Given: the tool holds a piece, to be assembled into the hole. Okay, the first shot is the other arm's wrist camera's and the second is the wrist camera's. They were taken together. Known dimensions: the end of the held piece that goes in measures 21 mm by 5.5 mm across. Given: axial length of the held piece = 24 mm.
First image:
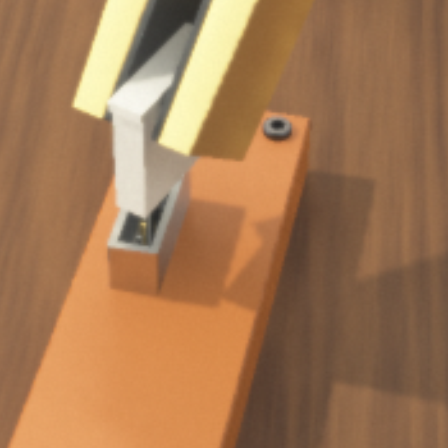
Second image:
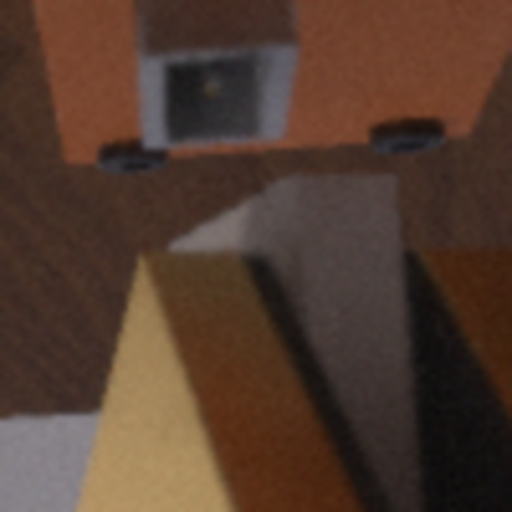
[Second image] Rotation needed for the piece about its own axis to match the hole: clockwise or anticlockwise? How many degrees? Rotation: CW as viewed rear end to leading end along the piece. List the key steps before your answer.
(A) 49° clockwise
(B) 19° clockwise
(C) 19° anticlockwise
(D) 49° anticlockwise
Across its leading end, its midline runs from (227, 207) to (320, 207)
Matched to the hole, that would run from (224, 210) to (323, 203)
So it's rolled about 19° clockwise
=> C
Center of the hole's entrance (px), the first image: (150, 199)
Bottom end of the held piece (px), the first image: (166, 174)
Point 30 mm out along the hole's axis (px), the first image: (146, 64)
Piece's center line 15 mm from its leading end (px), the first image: (165, 108)
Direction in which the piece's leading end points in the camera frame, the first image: [-0.09, 0.74, 0.67]
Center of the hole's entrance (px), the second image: (214, 101)
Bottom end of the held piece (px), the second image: (273, 207)
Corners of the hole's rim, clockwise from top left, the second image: (163, 61), (271, 52), (260, 136), (165, 143)
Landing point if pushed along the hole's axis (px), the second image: (266, 97)
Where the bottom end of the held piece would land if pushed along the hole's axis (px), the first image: (166, 202)
